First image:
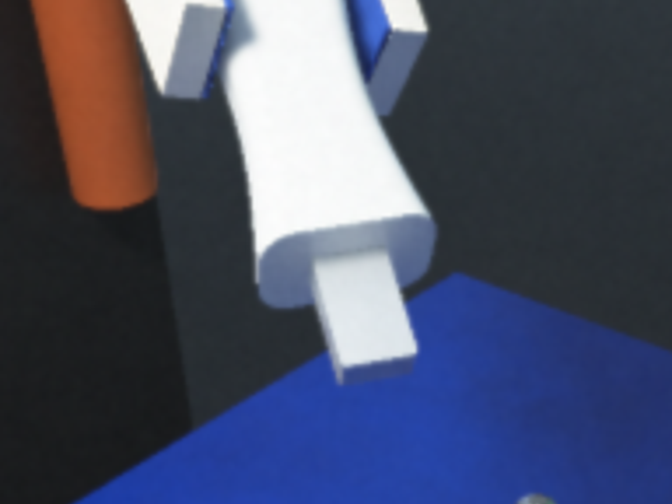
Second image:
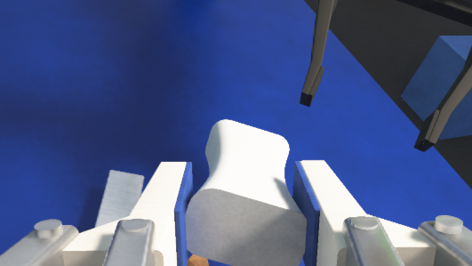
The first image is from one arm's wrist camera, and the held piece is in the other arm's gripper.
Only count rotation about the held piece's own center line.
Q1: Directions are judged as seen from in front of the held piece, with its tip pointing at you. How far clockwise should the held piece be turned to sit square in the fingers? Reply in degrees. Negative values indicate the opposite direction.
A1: 17
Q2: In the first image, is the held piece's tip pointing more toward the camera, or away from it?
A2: toward
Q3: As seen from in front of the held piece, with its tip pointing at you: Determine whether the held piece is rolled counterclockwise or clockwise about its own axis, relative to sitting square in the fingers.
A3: counterclockwise
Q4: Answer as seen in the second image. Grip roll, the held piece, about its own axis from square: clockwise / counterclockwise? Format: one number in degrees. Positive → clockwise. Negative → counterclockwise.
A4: 17
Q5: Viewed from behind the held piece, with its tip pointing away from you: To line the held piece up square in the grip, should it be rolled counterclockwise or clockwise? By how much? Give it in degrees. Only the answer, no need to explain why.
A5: 17° counterclockwise
